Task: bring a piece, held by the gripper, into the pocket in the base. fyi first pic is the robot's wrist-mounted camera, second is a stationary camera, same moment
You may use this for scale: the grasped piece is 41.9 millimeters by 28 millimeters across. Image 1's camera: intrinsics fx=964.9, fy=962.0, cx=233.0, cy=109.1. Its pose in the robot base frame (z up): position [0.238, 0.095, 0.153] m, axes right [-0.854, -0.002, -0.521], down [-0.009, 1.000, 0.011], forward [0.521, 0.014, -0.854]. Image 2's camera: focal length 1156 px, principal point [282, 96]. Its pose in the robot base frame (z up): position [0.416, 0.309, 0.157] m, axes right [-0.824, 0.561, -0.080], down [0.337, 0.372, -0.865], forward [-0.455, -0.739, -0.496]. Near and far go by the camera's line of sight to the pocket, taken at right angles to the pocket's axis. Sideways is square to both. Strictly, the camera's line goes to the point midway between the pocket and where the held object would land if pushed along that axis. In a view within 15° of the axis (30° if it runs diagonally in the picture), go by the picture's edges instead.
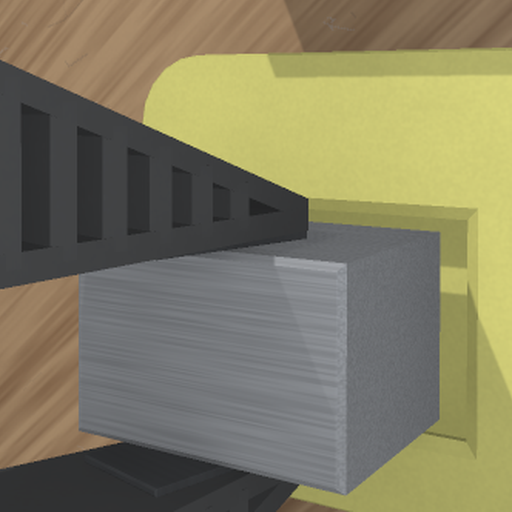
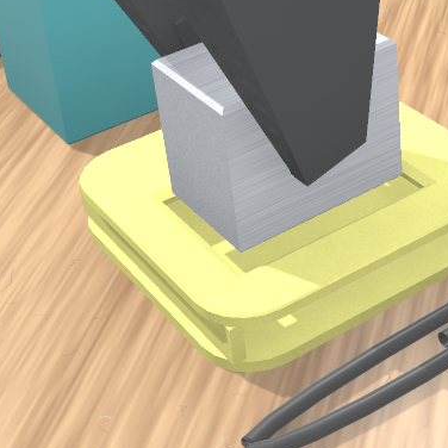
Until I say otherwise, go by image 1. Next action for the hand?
It's lined up and straight, so slide it straight in.
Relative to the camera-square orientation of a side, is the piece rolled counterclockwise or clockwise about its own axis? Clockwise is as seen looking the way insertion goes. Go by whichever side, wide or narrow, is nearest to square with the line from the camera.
clockwise
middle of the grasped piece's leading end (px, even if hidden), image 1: [316, 307]
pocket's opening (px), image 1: [320, 314]
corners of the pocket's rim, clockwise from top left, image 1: [197, 202], [464, 221], [463, 444], [197, 393]
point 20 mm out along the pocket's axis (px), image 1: [258, 340]
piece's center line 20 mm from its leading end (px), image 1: [252, 333]
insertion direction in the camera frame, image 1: [0.52, -0.01, 0.85]
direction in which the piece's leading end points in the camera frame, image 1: [0.53, -0.01, 0.85]
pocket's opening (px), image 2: [292, 189]
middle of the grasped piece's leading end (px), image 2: [287, 186]
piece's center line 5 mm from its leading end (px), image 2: [285, 167]
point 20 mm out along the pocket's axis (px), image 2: [284, 110]
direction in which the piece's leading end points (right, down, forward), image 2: [0.09, 0.86, 0.50]
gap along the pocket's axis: 0.3 mm
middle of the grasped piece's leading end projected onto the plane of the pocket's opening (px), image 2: [287, 188]
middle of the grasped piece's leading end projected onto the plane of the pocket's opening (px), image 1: [317, 307]
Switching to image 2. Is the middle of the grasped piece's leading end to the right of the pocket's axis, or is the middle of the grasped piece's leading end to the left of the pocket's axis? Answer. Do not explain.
left
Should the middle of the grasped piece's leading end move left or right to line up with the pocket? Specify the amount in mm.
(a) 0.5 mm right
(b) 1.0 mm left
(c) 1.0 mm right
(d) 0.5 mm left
c
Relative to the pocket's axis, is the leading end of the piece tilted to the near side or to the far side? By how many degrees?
0.3° to the far side
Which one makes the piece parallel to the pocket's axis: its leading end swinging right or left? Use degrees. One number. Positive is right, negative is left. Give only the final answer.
-0.5
